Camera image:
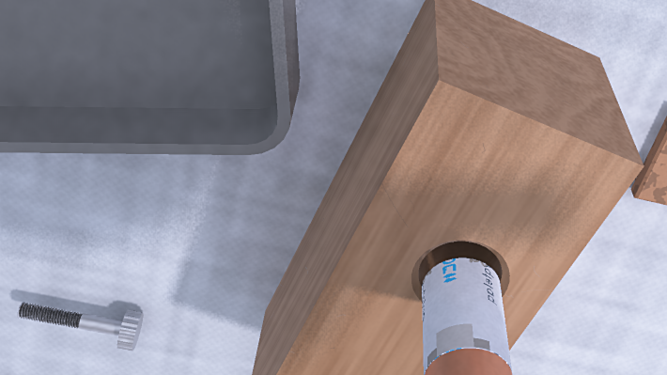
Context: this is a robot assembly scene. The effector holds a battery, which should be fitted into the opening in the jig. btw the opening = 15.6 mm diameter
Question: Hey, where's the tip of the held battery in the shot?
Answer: (460, 287)
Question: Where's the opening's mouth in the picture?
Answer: (460, 278)
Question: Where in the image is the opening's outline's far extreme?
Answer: (462, 310)
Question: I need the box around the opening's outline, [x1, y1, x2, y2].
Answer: [418, 245, 502, 310]
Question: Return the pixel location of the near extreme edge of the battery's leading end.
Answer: (458, 256)
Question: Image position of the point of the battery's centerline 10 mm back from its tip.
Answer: (464, 326)
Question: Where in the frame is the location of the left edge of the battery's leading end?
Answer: (421, 289)
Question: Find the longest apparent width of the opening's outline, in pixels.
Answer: 84
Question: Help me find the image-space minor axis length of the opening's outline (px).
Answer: 64
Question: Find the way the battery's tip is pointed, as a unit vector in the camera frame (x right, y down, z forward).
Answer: [-0.01, -0.51, 0.86]
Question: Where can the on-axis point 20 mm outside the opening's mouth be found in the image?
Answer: (466, 360)
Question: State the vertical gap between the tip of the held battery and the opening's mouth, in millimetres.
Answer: 2.2
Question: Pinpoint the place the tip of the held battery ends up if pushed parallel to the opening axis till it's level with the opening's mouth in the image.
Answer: (460, 279)
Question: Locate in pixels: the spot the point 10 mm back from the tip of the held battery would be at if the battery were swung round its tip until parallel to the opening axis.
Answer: (463, 326)
